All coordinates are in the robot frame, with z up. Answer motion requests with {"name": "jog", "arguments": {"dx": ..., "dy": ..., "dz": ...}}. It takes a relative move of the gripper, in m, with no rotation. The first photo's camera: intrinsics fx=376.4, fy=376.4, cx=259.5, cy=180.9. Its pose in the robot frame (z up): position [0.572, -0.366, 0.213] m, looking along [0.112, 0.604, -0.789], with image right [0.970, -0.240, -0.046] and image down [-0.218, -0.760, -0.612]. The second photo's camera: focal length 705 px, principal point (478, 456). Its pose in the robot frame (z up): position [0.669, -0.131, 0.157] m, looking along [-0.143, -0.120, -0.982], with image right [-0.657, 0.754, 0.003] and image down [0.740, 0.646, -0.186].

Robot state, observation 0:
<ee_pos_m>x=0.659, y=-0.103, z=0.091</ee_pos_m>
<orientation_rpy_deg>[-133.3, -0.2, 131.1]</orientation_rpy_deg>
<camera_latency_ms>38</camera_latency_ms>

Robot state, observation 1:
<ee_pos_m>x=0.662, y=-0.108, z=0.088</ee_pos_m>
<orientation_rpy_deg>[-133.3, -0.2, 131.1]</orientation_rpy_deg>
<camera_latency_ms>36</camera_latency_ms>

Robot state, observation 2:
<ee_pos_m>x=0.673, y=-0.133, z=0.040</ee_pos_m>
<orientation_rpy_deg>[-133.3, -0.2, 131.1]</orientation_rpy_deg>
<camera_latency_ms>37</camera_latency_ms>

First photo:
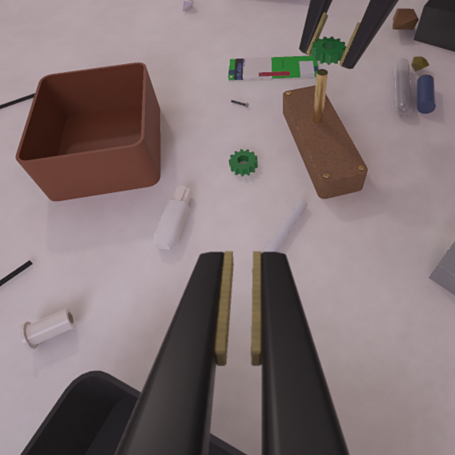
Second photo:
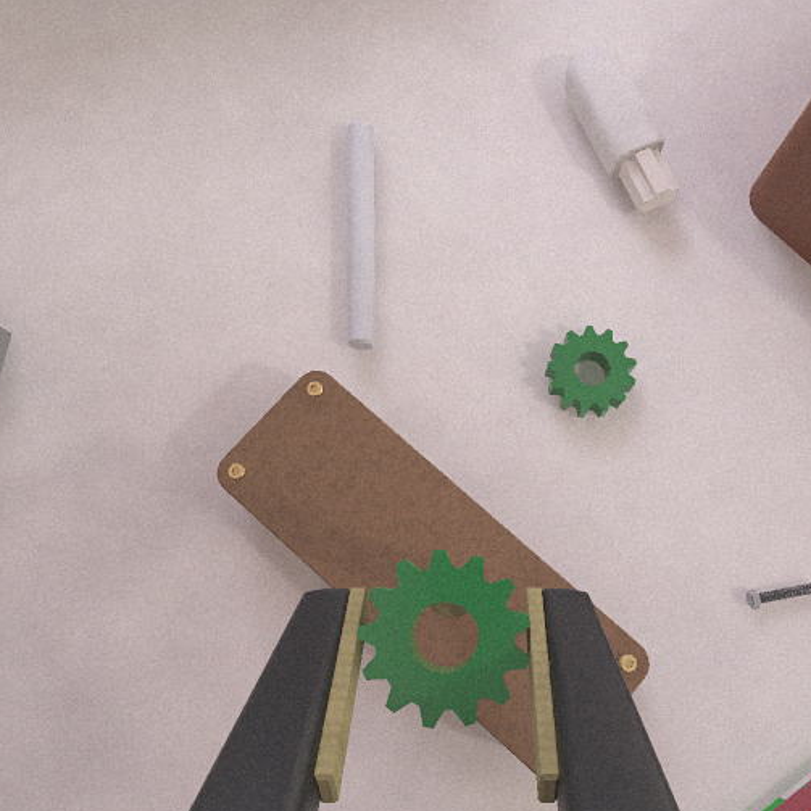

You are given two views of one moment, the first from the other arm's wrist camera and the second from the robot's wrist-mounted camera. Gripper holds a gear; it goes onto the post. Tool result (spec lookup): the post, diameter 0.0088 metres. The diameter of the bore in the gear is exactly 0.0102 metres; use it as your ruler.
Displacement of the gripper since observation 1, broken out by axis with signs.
x=0.011, y=-0.025, z=-0.048

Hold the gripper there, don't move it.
{"name": "jog", "arguments": {"dx": 0.000, "dy": 0.000, "dz": 0.000}}

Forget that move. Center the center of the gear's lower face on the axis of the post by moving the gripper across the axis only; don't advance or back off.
{"name": "jog", "arguments": {"dx": -0.005, "dy": -0.004, "dz": 0.000}}
